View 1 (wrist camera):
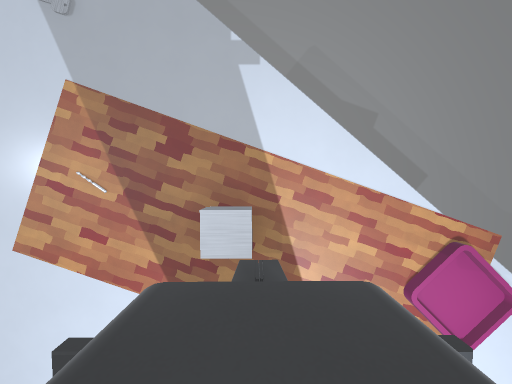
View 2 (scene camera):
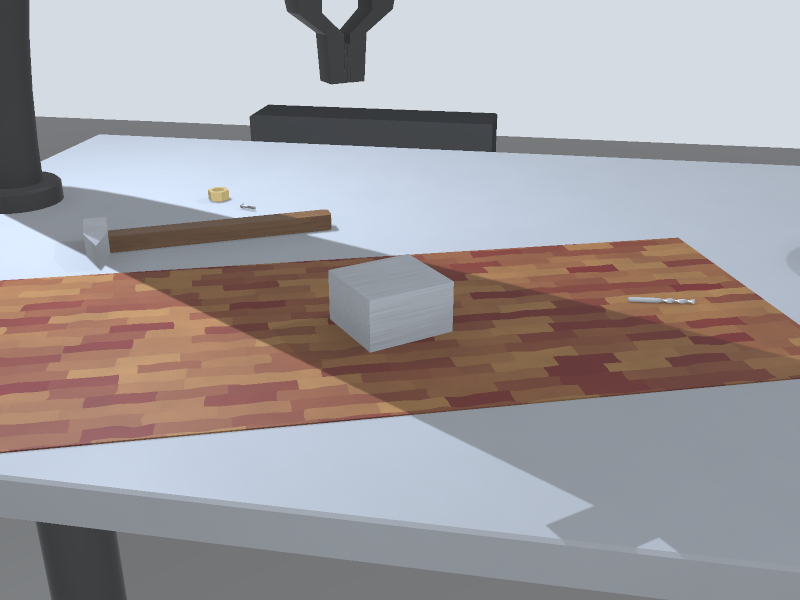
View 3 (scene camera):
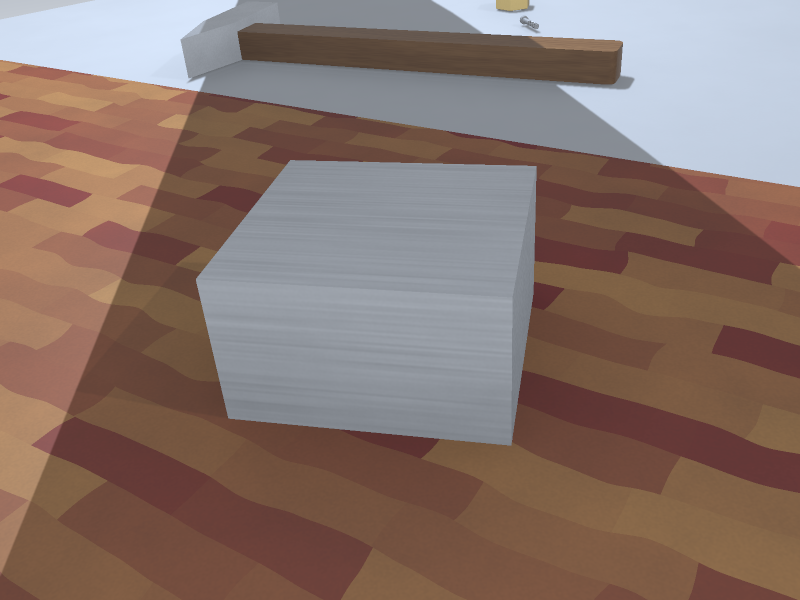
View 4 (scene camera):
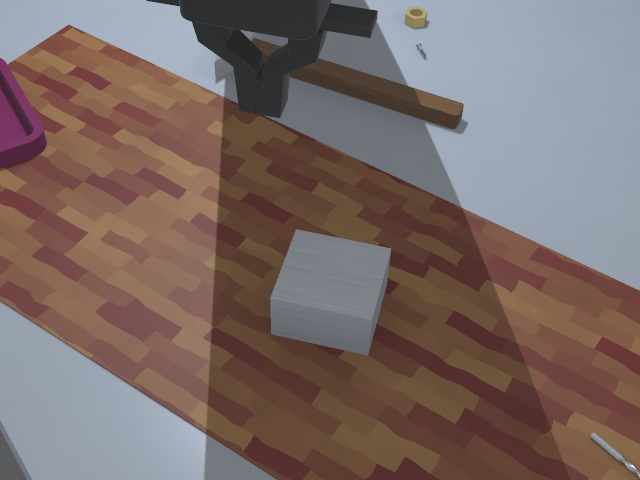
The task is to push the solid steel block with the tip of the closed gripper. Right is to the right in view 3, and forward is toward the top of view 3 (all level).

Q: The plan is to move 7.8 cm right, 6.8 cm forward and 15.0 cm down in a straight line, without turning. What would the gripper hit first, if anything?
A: Nothing
